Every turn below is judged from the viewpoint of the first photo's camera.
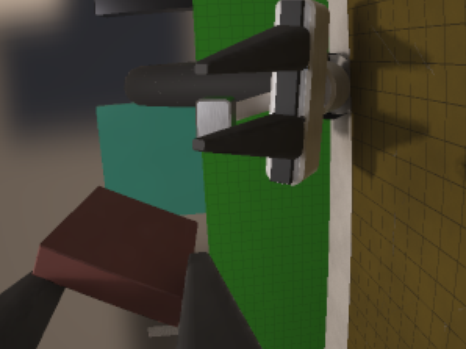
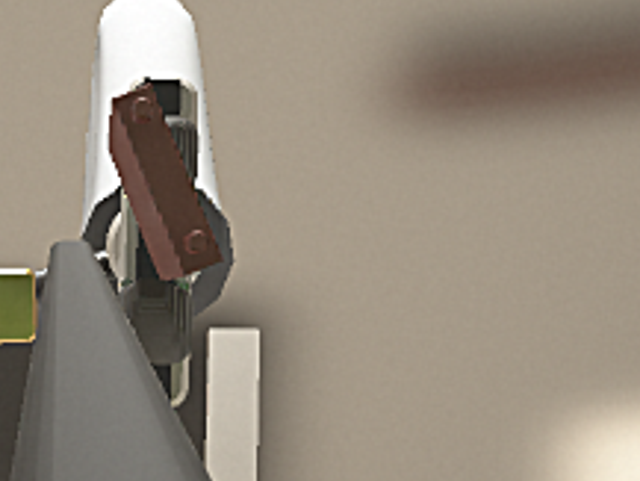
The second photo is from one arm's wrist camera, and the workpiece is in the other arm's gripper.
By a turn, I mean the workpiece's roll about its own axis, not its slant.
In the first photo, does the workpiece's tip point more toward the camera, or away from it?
away

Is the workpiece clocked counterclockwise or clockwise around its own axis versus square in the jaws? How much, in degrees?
clockwise, 24°
